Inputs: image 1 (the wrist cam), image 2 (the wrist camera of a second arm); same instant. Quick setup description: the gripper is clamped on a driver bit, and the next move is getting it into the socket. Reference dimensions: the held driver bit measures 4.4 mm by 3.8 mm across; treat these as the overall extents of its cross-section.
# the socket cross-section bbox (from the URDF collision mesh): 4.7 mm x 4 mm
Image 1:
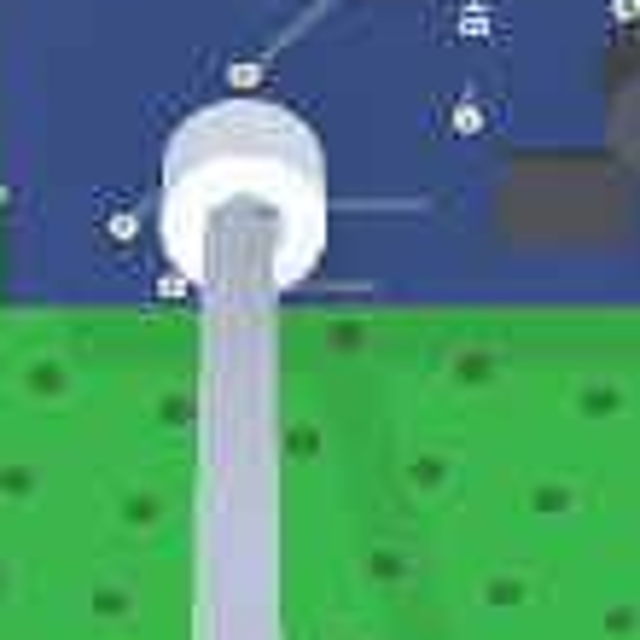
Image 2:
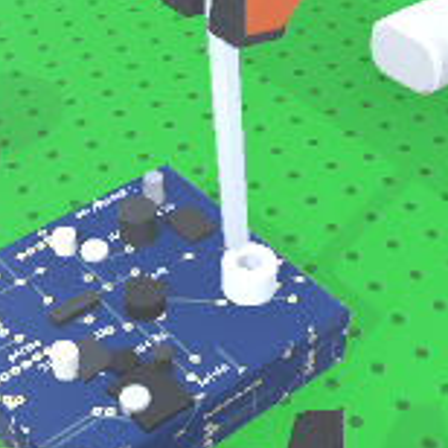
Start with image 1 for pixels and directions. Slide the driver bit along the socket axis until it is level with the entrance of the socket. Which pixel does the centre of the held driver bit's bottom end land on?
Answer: [238, 182]
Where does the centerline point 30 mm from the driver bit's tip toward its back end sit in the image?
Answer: [237, 580]
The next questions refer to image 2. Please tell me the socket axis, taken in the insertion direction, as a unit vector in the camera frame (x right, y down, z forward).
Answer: [-0.08, 0.63, 0.77]
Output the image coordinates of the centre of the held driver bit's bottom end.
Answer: [236, 242]
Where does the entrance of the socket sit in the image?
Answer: [250, 260]
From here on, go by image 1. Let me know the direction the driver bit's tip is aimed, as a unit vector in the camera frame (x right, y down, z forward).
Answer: [0.00, -0.66, 0.75]
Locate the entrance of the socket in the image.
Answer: [243, 232]
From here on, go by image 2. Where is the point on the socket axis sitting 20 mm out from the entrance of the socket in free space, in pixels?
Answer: [252, 166]
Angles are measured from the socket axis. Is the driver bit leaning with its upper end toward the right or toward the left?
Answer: Its upper end is leaning toward the left.
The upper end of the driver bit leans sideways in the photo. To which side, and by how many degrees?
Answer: Left, 3°
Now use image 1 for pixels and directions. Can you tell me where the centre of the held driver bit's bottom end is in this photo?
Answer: [238, 245]
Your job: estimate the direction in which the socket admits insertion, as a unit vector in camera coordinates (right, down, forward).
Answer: [0.00, -0.72, 0.69]
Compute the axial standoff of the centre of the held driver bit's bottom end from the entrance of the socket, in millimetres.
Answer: 6.1 mm
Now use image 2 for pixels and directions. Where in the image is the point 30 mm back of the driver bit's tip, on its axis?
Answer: [225, 95]
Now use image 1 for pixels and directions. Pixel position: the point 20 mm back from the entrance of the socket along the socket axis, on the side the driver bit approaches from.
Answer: [244, 456]
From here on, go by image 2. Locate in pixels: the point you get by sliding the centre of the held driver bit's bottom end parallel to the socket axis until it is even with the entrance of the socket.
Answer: [236, 269]
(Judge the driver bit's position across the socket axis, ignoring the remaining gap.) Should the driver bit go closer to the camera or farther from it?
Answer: Farther
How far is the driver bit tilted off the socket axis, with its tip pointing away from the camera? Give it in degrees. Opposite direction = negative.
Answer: 3
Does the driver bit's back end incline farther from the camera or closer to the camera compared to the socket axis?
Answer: closer
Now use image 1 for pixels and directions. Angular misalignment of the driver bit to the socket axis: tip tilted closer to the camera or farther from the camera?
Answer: farther
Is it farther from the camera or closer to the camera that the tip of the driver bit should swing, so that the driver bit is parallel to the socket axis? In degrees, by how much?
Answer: closer, 5°
